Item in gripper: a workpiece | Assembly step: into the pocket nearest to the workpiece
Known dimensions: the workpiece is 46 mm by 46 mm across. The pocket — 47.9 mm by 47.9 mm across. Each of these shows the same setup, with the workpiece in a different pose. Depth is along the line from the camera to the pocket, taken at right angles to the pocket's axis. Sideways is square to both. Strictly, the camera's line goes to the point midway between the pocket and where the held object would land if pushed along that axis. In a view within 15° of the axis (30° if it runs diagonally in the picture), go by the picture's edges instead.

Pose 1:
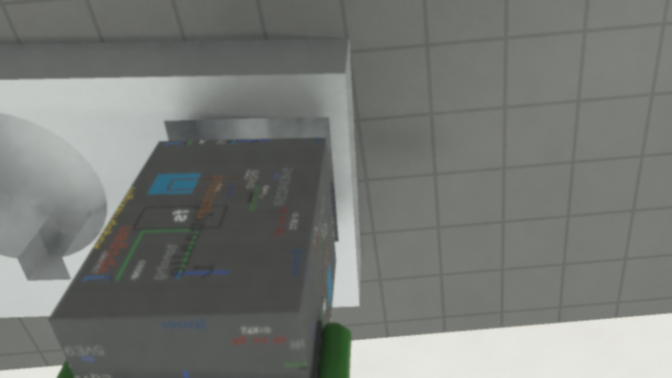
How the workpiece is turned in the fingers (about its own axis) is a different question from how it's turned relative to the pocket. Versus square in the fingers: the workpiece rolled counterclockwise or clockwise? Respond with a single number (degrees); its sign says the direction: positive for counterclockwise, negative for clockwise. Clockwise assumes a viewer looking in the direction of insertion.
0

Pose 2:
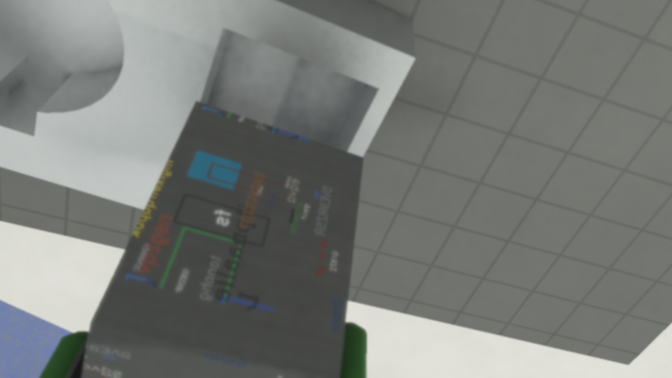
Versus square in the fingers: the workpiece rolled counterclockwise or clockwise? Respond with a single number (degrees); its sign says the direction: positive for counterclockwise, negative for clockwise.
-24

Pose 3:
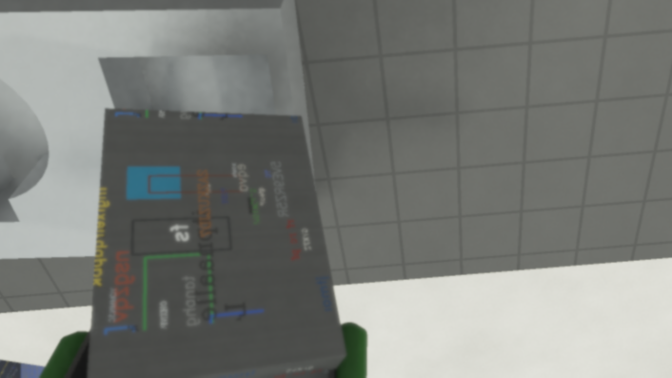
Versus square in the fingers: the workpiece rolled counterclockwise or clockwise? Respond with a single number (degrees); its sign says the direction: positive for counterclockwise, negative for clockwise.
-20

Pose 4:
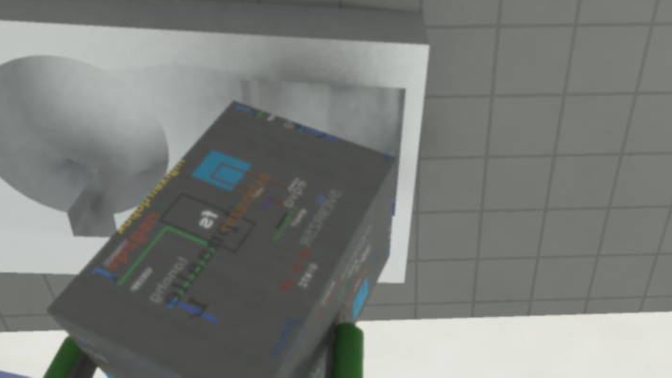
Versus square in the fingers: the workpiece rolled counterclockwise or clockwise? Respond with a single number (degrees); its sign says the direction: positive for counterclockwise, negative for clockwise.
-3

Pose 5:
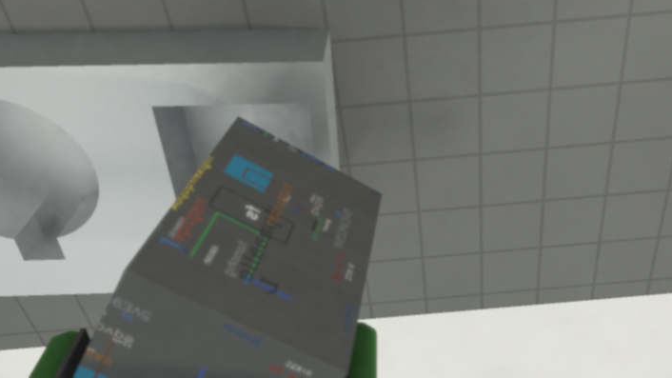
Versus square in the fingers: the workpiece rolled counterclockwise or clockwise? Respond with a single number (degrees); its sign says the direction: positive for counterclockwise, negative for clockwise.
-31

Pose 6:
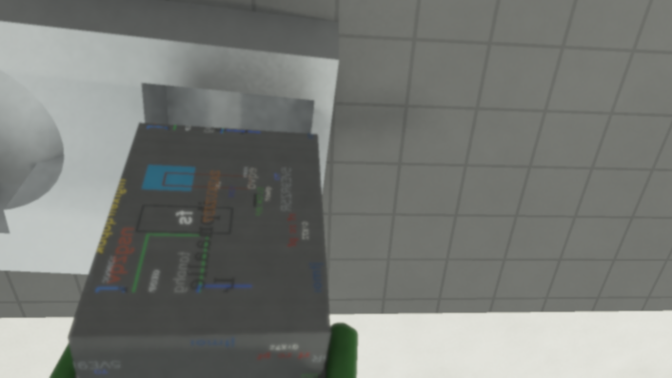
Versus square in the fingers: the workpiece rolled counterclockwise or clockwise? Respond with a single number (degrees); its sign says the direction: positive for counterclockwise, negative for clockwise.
-12

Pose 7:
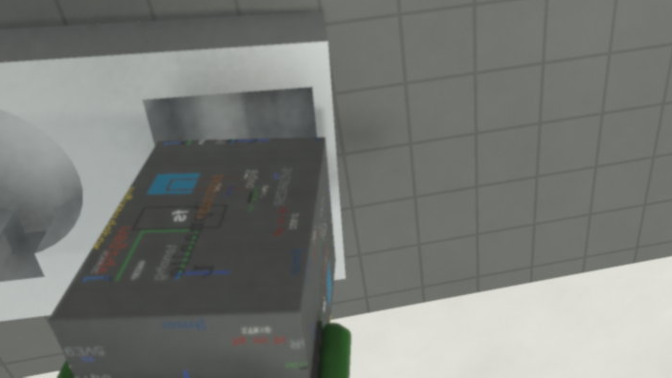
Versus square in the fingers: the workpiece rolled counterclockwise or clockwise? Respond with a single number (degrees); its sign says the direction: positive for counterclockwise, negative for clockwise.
0

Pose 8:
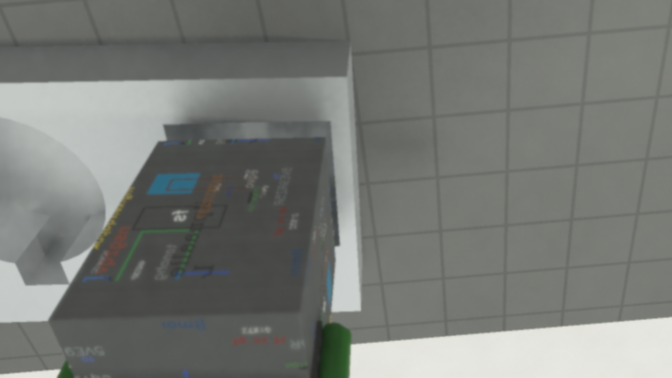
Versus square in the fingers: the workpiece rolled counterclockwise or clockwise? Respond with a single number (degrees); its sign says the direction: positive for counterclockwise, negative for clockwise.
0
